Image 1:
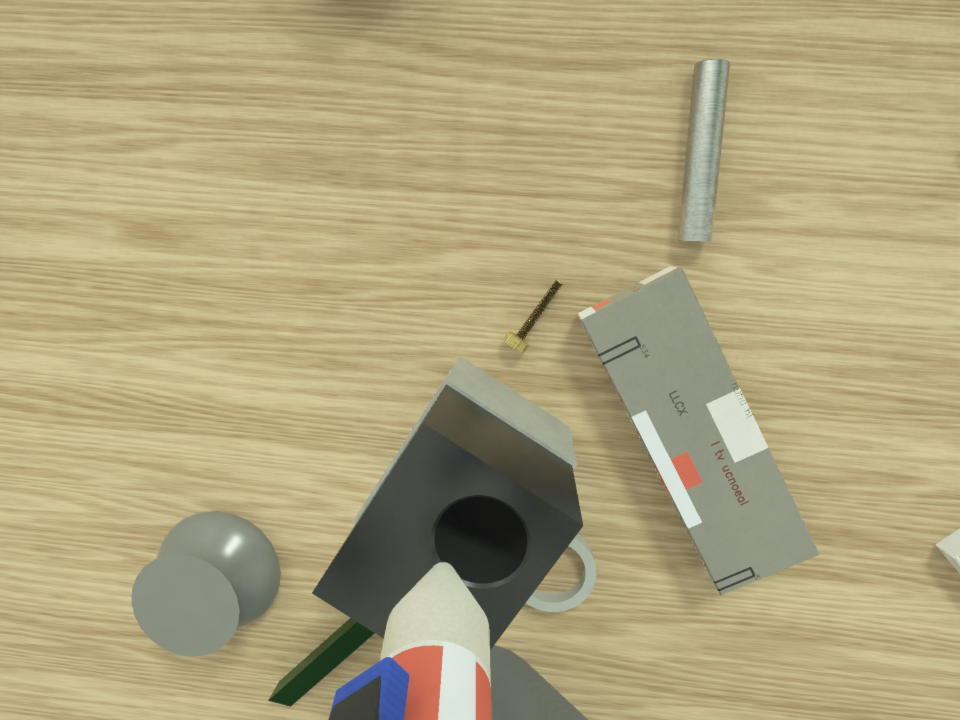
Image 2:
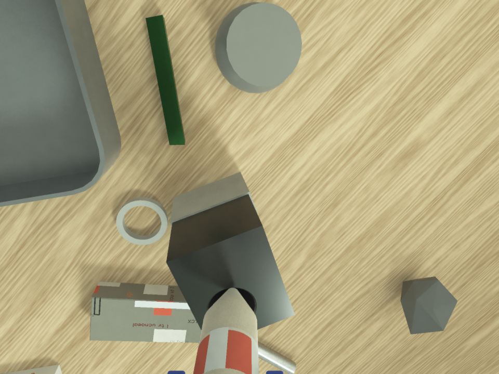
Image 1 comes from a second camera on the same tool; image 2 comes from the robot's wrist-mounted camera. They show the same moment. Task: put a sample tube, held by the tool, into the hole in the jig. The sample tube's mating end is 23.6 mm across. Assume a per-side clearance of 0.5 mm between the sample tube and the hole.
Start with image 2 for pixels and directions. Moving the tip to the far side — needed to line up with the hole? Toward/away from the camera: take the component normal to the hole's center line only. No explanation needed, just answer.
yes

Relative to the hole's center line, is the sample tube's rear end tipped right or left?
left

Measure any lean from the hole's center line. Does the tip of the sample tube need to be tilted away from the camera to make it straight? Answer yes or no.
no

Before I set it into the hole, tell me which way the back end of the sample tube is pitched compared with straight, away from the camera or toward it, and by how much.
Toward the camera by 2.0°
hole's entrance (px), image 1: [480, 542]
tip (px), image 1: [443, 571]
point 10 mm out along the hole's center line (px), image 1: [477, 561]
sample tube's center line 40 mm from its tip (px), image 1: [432, 700]
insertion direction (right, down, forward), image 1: [0.08, -0.18, 0.98]
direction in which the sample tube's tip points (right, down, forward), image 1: [0.00, -0.31, 0.95]
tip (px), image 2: [232, 292]
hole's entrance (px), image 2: [231, 308]
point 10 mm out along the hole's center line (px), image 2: [234, 322]
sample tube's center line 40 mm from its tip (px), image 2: [227, 358]
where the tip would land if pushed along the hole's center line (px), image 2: [232, 289]
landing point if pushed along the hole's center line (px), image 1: [444, 566]
